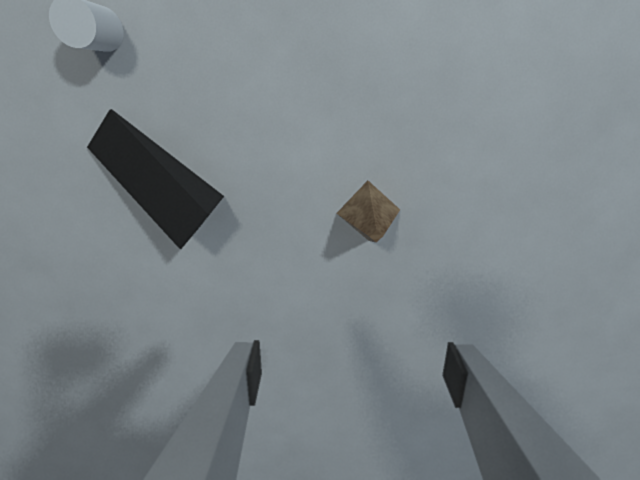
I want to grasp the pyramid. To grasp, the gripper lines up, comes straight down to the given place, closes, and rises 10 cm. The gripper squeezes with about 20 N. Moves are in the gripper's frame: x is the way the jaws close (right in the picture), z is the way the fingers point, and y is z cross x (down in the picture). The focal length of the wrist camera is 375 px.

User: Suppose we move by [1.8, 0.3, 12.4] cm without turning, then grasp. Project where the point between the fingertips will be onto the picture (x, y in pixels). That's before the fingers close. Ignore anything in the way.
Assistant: [366, 228]

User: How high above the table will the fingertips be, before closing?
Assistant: 2.6 cm

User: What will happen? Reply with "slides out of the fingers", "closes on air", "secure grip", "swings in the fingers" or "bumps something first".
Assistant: secure grip

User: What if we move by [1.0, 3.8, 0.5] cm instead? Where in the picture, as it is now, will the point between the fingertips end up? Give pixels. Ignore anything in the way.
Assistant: [374, 426]

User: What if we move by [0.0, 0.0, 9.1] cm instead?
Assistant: [341, 245]

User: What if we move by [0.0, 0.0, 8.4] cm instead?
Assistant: [341, 251]

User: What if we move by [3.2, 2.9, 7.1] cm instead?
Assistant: [400, 311]

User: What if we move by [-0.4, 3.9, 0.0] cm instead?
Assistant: [336, 440]

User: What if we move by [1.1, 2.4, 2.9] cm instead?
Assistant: [370, 356]

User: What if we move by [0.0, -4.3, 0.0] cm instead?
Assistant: [358, 238]
